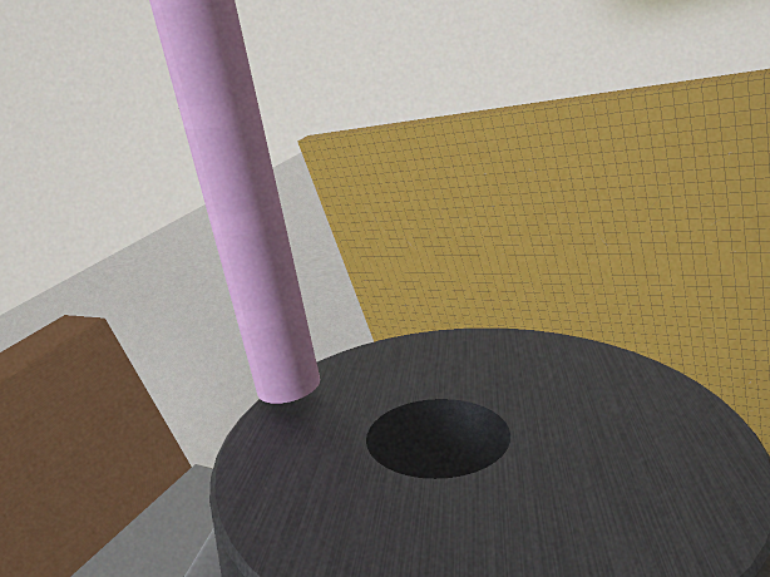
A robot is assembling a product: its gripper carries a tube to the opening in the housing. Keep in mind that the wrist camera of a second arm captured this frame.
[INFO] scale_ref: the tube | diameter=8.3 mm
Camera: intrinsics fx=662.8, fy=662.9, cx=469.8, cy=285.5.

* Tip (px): (288, 385)
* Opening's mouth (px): (438, 434)
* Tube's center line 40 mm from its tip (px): (211, 74)
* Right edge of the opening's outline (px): (508, 427)
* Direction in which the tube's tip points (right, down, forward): [0.10, 0.91, 0.41]
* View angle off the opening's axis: 58 degrees
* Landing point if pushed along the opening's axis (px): (290, 397)
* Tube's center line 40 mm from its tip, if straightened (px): (256, 70)
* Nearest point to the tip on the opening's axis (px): (438, 421)

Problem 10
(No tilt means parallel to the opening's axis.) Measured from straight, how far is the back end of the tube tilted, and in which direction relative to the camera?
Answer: 3°, toward the camera

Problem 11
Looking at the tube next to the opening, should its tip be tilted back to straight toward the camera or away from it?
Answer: Its tip should be tilted back toward the camera.

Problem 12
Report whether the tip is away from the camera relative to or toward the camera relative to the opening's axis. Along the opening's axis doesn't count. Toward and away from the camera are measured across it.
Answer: Away

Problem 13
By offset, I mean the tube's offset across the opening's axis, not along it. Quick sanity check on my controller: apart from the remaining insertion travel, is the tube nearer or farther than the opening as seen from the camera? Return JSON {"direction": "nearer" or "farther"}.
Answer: {"direction": "farther"}
